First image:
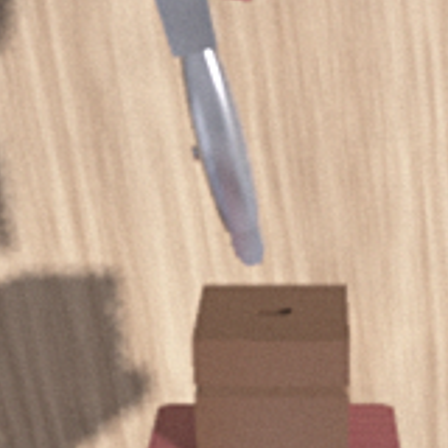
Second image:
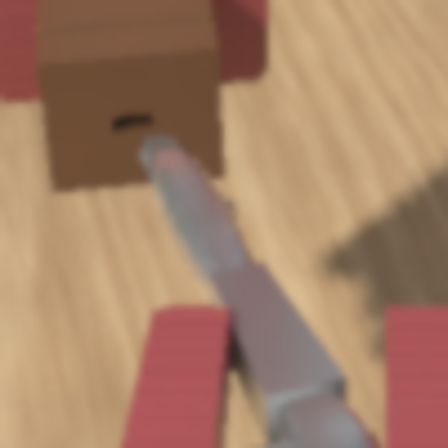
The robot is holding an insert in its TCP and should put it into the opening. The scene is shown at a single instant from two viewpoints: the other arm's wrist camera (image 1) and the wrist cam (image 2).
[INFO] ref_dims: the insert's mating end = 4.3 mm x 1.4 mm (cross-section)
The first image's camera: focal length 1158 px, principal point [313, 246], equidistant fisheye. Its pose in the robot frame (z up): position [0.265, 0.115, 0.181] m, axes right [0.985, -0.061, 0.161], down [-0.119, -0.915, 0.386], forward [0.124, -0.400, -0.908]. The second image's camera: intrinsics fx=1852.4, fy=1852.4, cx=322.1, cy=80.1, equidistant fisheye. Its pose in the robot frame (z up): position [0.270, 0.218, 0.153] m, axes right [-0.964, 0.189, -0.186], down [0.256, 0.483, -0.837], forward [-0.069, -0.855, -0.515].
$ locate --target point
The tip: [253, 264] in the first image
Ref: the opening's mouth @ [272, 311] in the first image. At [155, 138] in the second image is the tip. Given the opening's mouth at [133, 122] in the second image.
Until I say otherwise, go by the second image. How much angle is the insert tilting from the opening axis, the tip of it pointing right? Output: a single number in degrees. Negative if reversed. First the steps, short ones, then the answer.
Tip at [155, 138]
30 mm back along its center line: [246, 305]
If it were straight, that would be at [173, 319]
The difference has a component of 73.4 px right
At about 11.4 px/mm, that's 73.4 / 11.4 = 6.4 mm
Its tail end leans asin(6.4 / 30) = 12° that way, so its tip points left
Answer: -12

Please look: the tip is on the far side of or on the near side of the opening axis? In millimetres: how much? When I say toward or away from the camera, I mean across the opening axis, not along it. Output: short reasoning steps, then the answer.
The second image: tip at [155, 138], opening at [133, 122]
The first image: tip at [253, 264], opening at [272, 311]
Let g be the gap along the axis, d the offset away from the second image's camera, and s the offset to the right in the second image
s ≈ 2.1 mm
In the second image it looks 1.8 mm out along the axis: 0.52 g + 0.85 d - 0.01 s = 1.8
In the first image it looks 5.6 mm out along the axis: 0.9 g + 0.44 d + 0.02 s = 5.6
Solving: g = 7.3 mm, d = -2.3 mm
Answer: near side, 2.3 mm

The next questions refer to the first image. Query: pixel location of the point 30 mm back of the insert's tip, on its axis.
[191, 24]

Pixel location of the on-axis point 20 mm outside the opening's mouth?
[270, 158]

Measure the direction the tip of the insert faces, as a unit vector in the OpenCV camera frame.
[0.21, 0.90, 0.39]

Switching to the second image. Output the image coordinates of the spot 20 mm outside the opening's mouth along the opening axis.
[142, 230]

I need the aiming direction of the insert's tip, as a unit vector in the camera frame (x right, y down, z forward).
[-0.34, -0.46, 0.82]

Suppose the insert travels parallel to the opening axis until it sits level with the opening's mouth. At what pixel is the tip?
[151, 101]

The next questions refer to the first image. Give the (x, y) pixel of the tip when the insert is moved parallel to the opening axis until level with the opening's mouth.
[255, 319]

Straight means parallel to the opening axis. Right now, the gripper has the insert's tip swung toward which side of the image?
Right

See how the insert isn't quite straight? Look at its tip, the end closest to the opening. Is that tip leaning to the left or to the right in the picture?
Right
